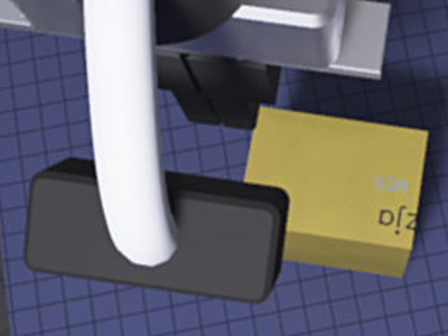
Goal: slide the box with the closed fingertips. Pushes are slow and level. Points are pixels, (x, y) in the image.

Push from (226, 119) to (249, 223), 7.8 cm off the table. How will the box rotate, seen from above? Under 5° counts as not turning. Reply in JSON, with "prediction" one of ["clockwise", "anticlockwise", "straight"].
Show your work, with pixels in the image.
In the image, it goes mostly down.
The center of mass is at (335, 198). Projected to the push's height, it's at (333, 183).
The push's line passes left of the center of mass.
Pushing down, left of the center of mass, turns it counterclockwise.
Answer: {"prediction": "anticlockwise"}
